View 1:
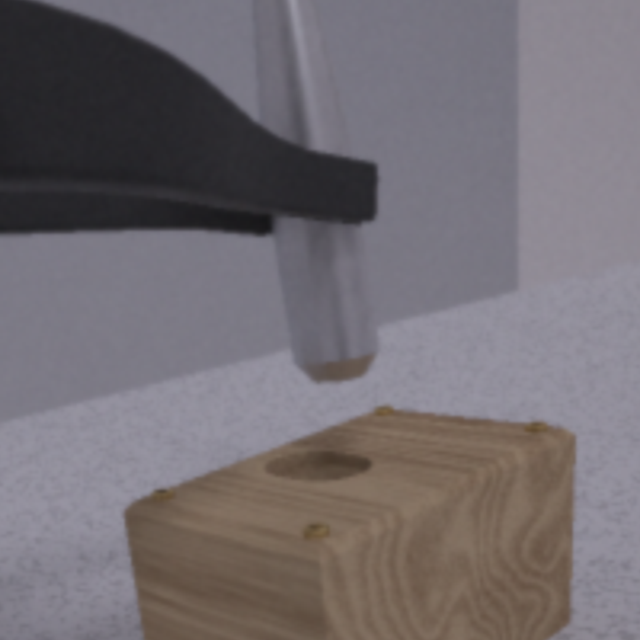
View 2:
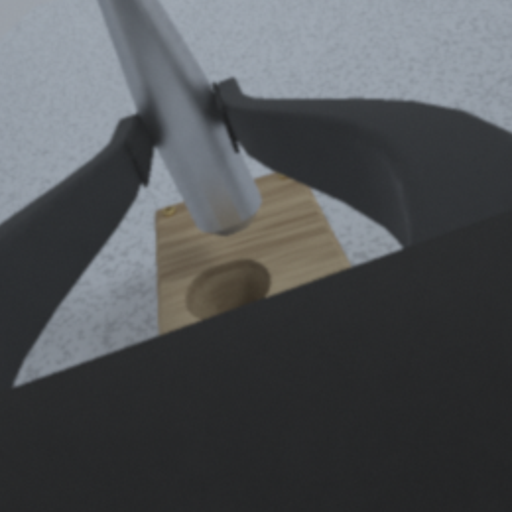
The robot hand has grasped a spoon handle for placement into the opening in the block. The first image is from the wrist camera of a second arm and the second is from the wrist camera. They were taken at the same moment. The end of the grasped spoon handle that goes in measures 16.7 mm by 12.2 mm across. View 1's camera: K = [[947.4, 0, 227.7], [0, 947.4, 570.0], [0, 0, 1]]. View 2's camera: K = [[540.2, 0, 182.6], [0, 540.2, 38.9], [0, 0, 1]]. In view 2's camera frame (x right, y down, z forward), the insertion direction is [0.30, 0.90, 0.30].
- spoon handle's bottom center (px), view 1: [339, 378]
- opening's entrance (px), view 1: [317, 465]
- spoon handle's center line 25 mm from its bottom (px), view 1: [317, 234]
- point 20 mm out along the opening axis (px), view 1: [309, 361]
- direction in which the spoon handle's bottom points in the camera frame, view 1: [0.18, 0.93, 0.31]
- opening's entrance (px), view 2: [227, 288]
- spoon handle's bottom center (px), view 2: [234, 222]
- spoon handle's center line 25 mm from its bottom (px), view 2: [192, 136]
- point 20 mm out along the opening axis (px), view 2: [203, 222]
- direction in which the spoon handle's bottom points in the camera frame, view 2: [0.40, 0.87, 0.30]
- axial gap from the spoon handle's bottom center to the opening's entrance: 17.3 mm
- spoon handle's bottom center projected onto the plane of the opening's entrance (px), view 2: [253, 279]
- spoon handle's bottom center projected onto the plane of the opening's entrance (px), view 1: [345, 469]

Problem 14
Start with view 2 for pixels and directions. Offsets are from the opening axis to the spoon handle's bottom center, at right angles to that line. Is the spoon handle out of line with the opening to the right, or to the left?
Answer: right

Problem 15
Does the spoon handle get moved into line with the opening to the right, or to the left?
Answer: left

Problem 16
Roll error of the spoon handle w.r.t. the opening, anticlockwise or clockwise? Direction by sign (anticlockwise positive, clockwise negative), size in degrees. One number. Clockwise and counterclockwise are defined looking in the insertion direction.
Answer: 0

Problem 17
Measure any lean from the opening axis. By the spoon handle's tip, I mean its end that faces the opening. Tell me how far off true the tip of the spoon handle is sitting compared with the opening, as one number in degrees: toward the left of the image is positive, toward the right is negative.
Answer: -6°

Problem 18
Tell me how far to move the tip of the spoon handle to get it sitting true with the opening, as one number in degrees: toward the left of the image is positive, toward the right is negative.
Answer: 6°

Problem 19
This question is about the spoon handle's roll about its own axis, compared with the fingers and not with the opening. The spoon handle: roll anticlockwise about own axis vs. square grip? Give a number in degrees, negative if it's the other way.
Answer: 0
